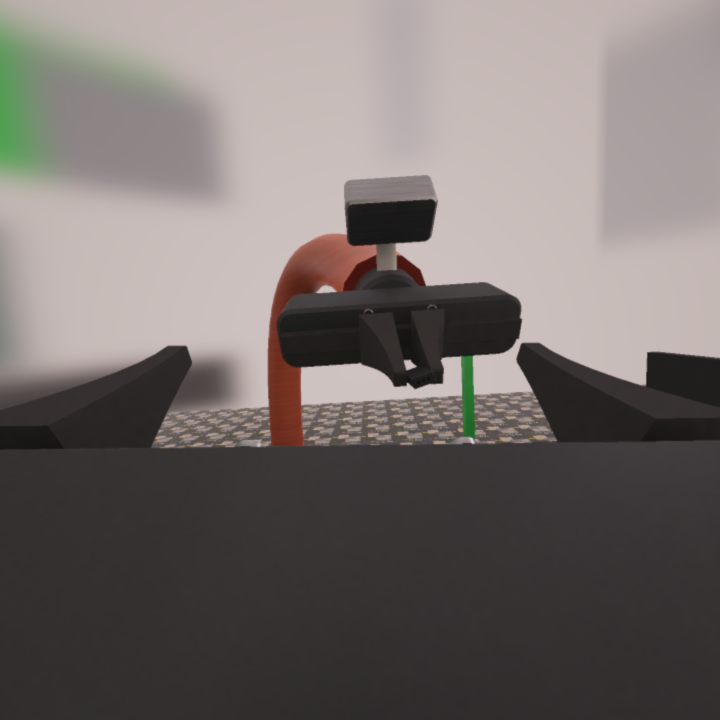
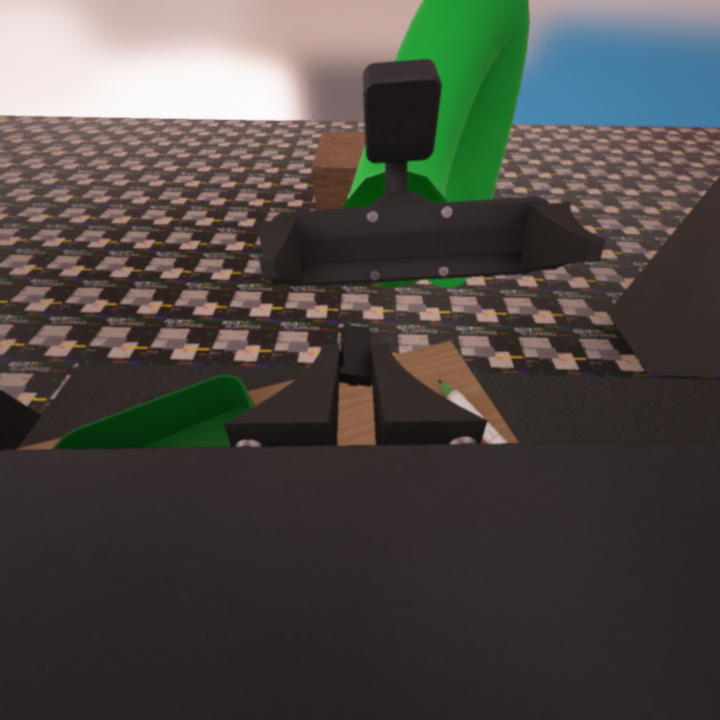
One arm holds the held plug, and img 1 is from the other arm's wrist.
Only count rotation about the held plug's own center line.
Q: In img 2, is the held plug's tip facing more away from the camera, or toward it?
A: Away
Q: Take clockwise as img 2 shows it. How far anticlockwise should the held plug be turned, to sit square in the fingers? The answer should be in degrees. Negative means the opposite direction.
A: 16
